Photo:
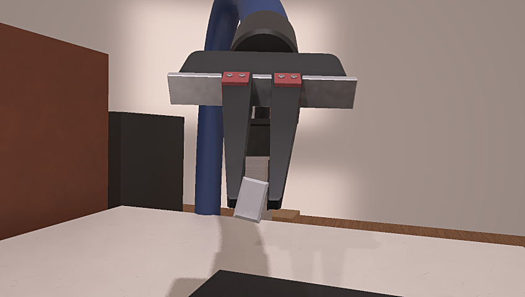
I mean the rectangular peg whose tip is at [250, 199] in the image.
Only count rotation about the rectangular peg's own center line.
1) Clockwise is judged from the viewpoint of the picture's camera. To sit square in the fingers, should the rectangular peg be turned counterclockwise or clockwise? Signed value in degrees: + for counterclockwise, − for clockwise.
+12
